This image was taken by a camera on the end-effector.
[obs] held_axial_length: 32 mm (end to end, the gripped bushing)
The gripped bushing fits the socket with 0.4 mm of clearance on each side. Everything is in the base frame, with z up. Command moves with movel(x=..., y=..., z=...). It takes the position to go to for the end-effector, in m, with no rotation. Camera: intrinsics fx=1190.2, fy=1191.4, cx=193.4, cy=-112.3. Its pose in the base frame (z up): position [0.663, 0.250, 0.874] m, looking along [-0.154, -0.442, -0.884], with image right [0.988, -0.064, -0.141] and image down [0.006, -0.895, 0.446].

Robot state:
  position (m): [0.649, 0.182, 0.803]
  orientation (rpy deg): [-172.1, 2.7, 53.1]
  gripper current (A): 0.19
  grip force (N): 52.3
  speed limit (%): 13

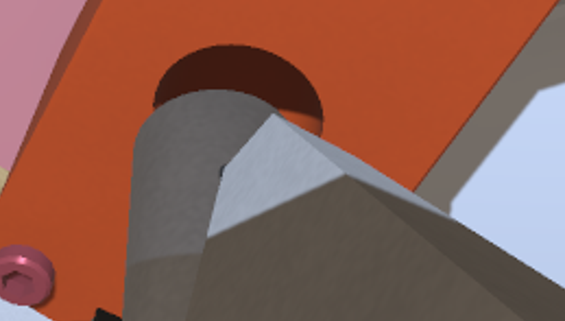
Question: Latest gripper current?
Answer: 0.19 A
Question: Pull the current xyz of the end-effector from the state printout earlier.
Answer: [0.649, 0.182, 0.803]
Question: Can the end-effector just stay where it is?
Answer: movel(x=0.649, y=0.182, z=0.803)
